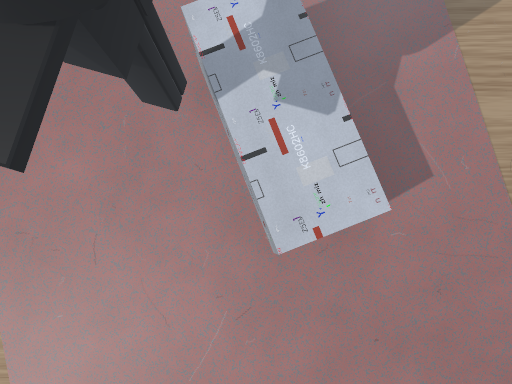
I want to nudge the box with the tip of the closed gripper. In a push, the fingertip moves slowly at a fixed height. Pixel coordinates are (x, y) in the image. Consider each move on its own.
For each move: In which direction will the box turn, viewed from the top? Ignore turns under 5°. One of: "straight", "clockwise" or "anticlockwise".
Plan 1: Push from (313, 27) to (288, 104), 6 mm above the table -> anticlockwise
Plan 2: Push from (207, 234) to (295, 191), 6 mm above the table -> anticlockwise
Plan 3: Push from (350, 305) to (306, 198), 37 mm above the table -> straight
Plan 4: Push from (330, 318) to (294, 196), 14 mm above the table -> straight
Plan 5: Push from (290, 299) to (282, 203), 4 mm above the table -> straight
